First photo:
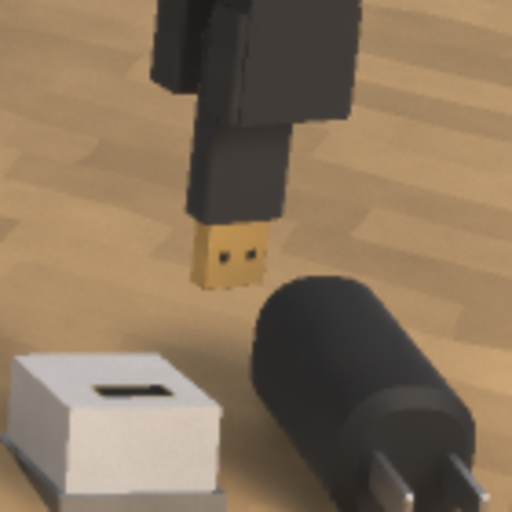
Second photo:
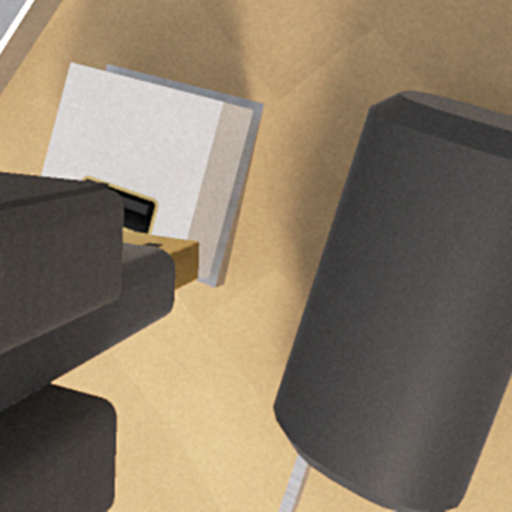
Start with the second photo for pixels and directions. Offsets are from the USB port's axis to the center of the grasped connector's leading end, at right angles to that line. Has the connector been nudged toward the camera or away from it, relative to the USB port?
Toward it
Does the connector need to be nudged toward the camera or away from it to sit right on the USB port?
Away from it
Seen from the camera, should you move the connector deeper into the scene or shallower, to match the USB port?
Deeper
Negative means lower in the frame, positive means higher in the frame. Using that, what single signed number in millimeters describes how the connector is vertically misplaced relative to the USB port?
-6.7 mm
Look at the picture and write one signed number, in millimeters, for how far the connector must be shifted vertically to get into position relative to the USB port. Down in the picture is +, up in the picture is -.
-6.7 mm
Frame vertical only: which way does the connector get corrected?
Toward the top
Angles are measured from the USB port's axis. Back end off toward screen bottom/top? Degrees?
Toward screen bottom, 4.8°
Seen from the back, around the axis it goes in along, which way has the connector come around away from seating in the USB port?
Counterclockwise
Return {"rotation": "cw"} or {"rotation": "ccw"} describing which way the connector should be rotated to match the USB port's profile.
{"rotation": "cw"}
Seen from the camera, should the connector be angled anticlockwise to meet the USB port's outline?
No
